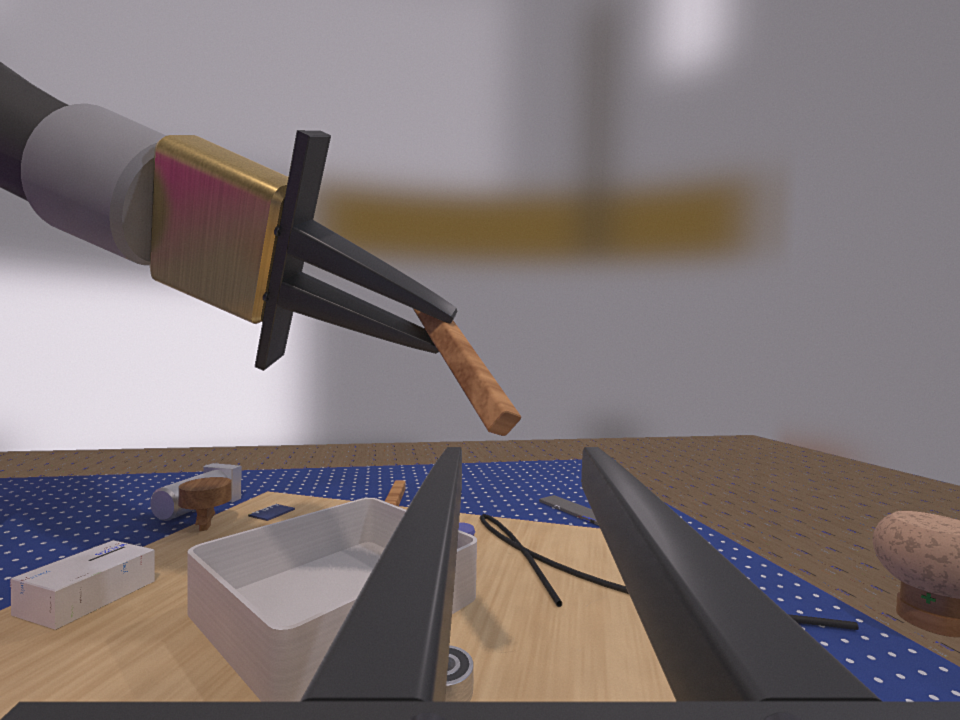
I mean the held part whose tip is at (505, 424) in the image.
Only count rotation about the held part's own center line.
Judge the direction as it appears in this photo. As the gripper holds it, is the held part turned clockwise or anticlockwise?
Clockwise
